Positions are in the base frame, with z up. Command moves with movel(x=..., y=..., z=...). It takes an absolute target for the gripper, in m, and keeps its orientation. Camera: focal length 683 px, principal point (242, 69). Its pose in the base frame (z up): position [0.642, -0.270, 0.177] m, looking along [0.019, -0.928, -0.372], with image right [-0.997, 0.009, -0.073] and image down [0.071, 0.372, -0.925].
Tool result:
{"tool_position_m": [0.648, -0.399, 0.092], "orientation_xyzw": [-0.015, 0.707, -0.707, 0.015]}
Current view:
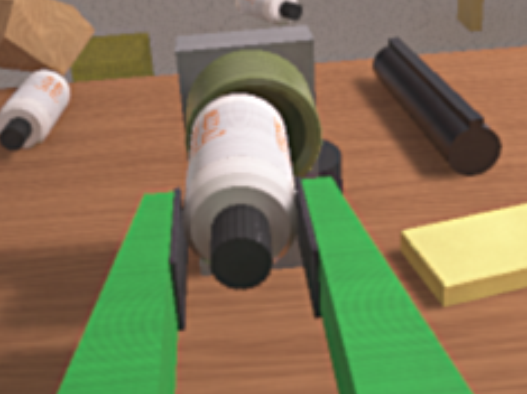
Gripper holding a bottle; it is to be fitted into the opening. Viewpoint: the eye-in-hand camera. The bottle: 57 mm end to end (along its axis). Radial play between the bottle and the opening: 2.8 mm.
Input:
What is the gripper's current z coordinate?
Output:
0.092
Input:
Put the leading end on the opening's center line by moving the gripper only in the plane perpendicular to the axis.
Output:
movel(x=0.644, y=-0.399, z=0.086)
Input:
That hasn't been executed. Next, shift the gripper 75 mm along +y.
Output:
movel(x=0.648, y=-0.324, z=0.092)
